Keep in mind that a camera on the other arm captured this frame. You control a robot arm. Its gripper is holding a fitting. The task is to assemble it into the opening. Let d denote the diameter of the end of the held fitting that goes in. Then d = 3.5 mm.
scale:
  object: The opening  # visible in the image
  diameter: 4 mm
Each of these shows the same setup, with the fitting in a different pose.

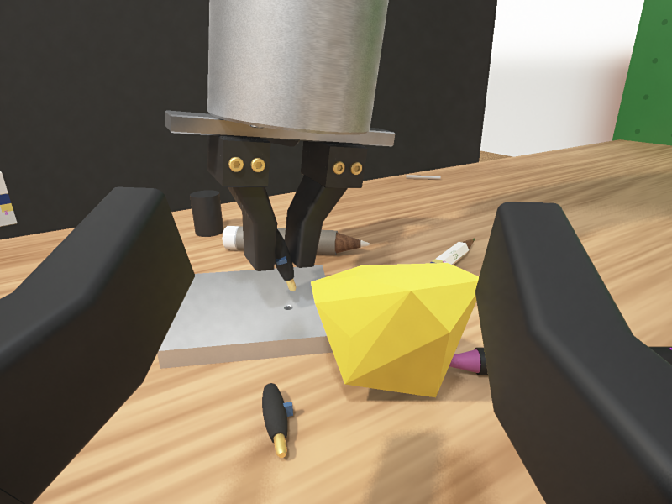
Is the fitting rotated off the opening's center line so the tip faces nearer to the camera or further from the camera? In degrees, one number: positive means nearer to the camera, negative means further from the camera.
-4
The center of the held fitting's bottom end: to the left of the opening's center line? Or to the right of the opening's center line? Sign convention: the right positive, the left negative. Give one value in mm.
2.6
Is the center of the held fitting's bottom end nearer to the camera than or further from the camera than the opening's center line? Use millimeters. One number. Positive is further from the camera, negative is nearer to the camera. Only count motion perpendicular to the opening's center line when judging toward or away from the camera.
0.4
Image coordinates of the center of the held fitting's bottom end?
(293, 290)
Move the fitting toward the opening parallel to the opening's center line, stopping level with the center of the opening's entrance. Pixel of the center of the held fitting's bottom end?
(294, 306)
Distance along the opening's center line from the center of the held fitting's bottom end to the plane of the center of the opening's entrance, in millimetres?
8.8 mm

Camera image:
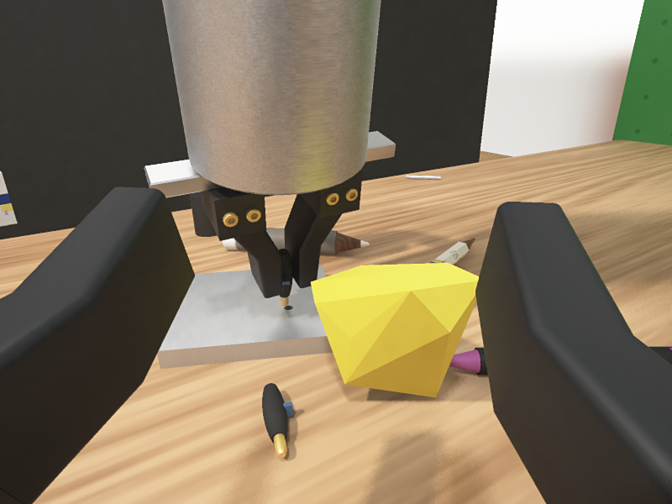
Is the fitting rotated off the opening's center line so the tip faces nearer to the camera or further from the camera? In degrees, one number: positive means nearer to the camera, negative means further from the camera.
-14
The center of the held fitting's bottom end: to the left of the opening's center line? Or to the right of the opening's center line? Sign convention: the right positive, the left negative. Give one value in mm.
-1.7
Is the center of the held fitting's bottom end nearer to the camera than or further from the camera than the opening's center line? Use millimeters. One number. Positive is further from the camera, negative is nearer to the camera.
-0.1
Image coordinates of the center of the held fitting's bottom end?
(284, 305)
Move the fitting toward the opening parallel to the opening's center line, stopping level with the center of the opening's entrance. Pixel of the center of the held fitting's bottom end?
(284, 308)
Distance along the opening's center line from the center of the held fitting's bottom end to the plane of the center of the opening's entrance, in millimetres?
1.6 mm

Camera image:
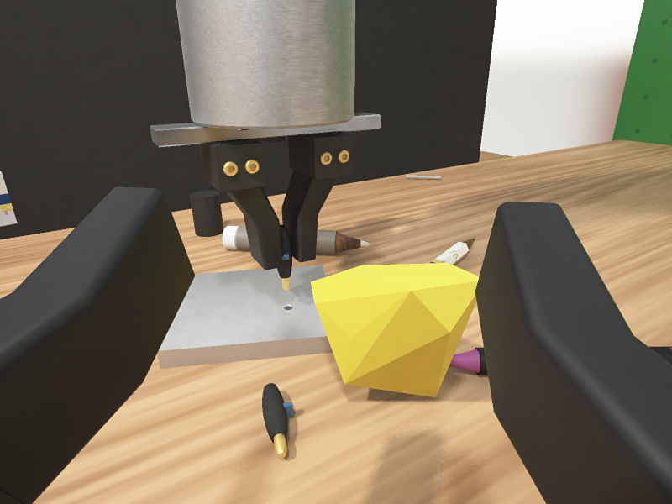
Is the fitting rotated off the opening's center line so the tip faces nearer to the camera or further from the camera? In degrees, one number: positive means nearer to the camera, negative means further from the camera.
-1
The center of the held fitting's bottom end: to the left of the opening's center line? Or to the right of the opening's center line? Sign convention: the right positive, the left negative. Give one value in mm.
-0.3
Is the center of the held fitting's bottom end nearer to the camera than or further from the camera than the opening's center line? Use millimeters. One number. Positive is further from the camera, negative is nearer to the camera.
1.1
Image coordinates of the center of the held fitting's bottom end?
(286, 289)
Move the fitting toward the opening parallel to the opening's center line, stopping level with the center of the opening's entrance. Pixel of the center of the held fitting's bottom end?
(287, 306)
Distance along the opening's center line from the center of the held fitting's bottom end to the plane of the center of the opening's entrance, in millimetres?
9.0 mm

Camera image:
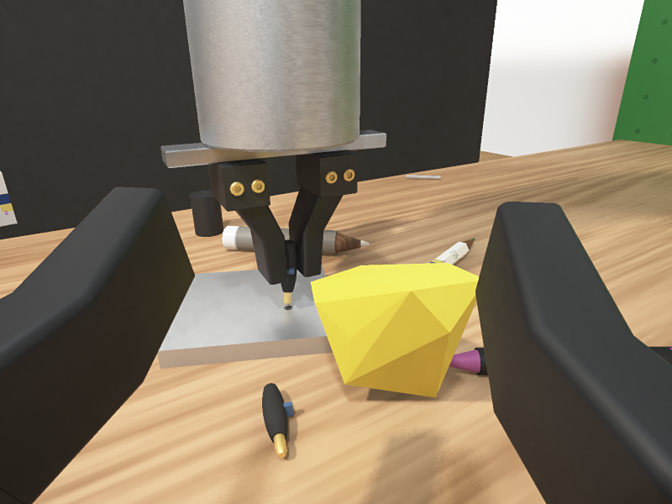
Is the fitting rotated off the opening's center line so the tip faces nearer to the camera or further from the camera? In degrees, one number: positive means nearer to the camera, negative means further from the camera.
2
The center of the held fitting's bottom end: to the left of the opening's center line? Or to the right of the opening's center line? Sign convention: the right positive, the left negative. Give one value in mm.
-0.4
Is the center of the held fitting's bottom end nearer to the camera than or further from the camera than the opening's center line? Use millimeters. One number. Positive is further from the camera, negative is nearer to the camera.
1.3
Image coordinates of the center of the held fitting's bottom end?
(287, 303)
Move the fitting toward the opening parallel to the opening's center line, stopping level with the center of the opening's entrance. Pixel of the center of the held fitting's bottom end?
(287, 306)
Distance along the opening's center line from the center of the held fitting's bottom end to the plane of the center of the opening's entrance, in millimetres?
1.4 mm

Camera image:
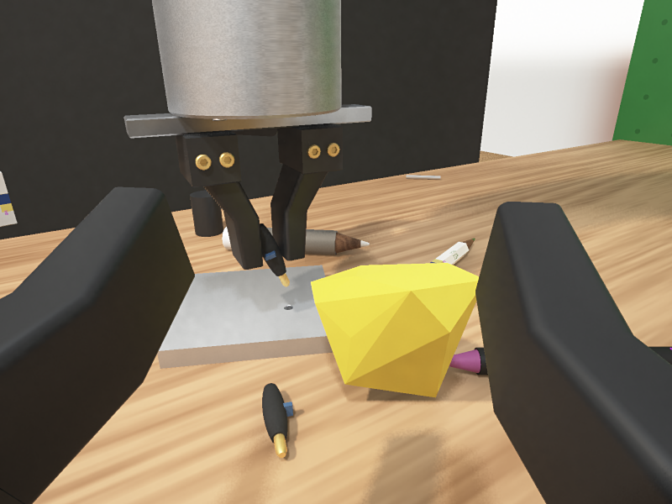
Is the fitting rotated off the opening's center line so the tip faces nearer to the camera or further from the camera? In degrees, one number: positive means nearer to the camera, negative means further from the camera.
-4
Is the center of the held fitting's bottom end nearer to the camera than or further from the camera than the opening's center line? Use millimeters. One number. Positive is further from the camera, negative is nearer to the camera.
-4.9
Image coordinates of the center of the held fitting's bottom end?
(287, 285)
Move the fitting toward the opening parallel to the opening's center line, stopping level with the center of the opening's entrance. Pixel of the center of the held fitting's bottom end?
(288, 313)
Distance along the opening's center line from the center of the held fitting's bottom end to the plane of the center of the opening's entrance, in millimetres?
14.1 mm

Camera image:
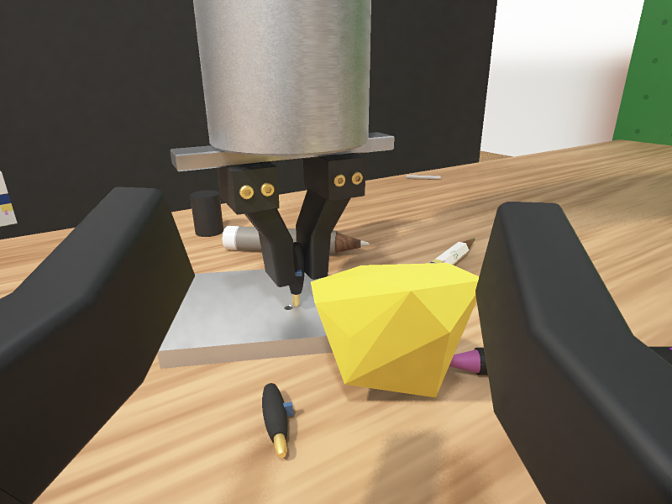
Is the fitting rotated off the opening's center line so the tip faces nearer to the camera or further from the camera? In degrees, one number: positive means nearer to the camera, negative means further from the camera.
1
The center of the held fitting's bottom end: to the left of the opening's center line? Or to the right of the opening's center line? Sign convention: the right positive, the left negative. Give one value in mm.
3.6
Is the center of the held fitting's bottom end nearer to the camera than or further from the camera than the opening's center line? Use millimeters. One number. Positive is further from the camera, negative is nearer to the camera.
1.3
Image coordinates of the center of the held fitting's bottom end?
(296, 305)
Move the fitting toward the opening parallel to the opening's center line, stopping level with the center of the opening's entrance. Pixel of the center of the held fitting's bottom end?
(296, 305)
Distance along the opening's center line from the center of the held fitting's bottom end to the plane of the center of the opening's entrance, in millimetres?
0.2 mm

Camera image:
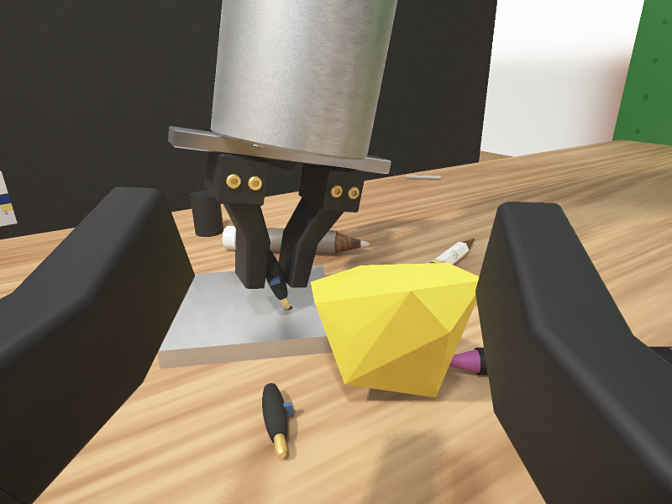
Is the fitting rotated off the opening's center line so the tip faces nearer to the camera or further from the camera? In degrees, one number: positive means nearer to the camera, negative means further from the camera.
-6
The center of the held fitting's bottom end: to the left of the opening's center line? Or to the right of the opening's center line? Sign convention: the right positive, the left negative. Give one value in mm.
-0.6
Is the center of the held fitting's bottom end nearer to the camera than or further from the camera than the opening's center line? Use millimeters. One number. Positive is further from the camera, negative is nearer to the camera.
-1.0
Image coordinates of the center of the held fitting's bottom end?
(287, 308)
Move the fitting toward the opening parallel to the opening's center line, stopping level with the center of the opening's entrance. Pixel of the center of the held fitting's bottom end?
(287, 308)
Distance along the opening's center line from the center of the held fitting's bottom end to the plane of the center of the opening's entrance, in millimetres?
0.4 mm

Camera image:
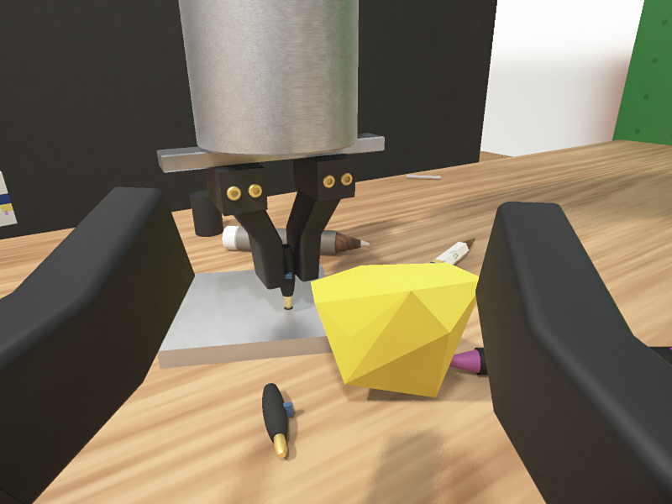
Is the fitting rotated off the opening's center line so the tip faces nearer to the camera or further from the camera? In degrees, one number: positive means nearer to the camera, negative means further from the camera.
0
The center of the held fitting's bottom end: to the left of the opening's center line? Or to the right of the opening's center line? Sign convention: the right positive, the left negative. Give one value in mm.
0.0
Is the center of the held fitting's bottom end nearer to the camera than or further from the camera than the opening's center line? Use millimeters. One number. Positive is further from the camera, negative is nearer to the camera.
0.0
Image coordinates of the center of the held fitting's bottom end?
(288, 307)
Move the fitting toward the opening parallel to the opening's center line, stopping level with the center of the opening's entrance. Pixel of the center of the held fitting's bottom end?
(288, 307)
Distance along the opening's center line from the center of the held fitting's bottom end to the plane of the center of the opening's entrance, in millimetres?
0.2 mm
